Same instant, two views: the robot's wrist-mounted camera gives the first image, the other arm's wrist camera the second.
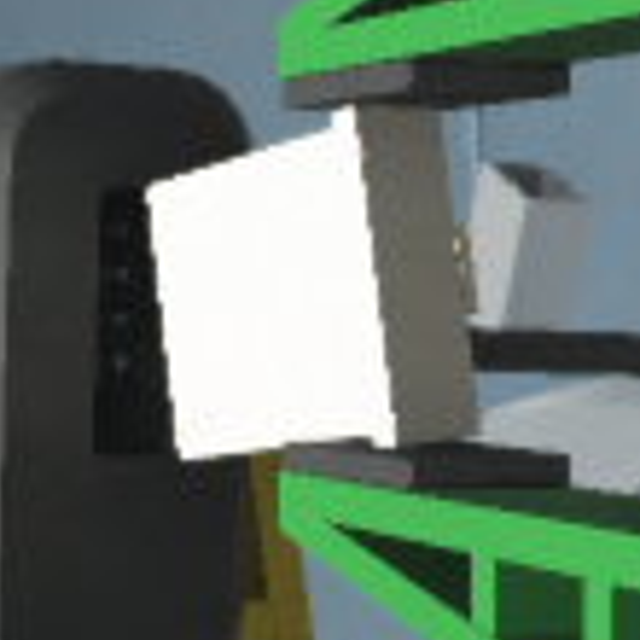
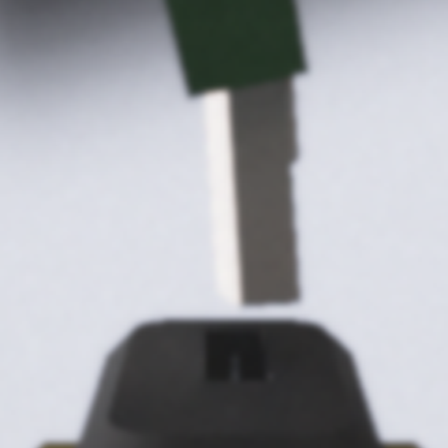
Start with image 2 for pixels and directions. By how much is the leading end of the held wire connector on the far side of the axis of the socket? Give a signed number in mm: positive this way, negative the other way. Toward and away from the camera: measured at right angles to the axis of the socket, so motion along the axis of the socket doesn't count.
0
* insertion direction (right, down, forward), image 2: [0.00, 1.00, 0.06]
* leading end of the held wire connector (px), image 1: (198, 319)
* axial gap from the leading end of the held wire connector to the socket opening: 5 mm

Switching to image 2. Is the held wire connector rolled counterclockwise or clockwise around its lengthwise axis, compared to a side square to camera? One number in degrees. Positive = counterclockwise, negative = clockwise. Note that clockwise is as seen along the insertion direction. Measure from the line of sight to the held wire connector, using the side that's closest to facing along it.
6.1
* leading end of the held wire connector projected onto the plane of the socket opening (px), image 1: (158, 318)
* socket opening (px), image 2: (235, 353)
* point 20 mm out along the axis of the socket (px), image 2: (235, 126)

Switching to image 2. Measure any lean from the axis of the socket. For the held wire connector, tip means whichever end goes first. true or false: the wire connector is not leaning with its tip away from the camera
true

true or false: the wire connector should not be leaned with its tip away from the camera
false
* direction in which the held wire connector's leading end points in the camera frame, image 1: [-0.46, 0.12, 0.88]

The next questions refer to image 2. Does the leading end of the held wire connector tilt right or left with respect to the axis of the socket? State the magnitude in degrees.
right, 3.8°

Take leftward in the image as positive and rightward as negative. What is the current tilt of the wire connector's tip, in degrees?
-3.8°
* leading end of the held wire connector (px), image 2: (258, 298)
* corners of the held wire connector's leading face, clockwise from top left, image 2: (218, 293), (276, 289), (303, 304), (237, 309)
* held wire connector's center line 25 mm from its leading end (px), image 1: (409, 273)
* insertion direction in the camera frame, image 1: [-0.52, -0.01, 0.86]

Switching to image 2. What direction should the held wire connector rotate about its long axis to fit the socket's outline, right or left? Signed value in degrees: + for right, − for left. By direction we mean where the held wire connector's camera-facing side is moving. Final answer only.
-5.6
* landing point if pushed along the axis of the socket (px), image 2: (258, 353)
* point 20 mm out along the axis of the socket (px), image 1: (306, 325)
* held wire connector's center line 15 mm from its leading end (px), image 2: (247, 128)
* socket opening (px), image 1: (133, 319)

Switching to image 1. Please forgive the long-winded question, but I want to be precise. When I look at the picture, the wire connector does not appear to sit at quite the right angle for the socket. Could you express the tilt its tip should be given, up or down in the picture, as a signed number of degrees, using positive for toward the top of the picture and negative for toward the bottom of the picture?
+7.1°

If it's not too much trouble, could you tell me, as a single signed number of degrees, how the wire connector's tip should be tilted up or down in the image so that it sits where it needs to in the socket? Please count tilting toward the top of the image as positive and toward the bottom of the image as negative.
+7.1°
